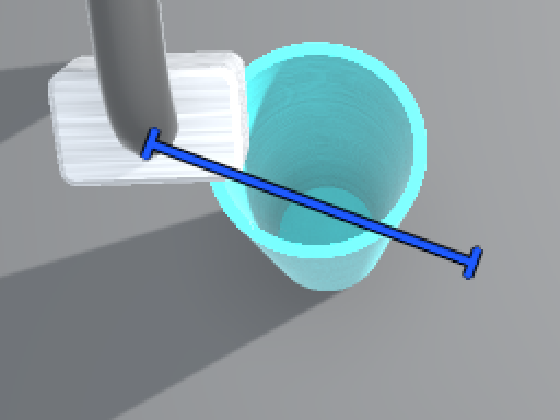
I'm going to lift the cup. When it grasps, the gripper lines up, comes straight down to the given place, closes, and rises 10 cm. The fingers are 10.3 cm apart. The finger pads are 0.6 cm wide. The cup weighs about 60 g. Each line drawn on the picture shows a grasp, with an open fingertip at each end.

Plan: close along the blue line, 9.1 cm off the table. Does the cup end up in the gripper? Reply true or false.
true
